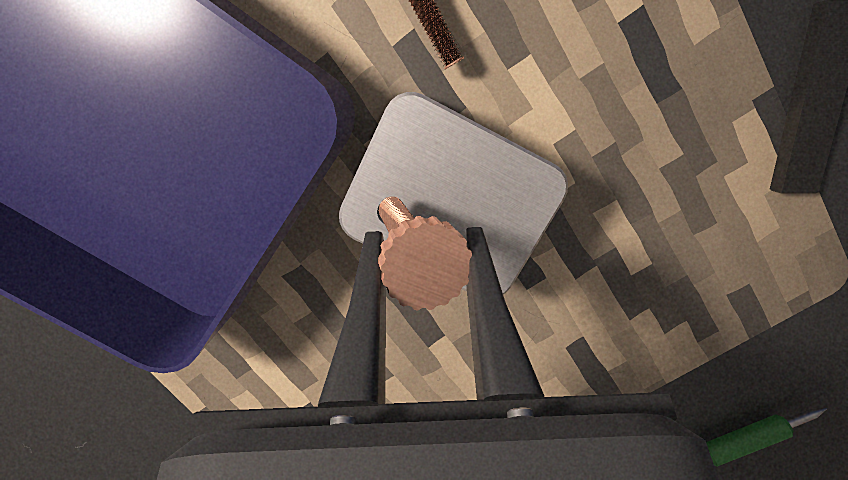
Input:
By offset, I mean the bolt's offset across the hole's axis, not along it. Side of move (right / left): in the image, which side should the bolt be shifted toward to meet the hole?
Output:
Left
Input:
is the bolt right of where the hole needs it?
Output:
yes
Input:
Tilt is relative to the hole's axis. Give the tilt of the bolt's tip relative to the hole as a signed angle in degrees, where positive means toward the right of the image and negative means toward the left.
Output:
-12°
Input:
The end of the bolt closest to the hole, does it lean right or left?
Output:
It leans left.
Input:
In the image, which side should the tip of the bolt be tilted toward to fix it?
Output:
Right
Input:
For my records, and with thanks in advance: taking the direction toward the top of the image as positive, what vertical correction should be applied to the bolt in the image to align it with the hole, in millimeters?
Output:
-4 mm
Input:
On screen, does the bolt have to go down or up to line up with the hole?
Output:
Down
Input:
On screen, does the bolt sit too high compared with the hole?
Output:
Yes
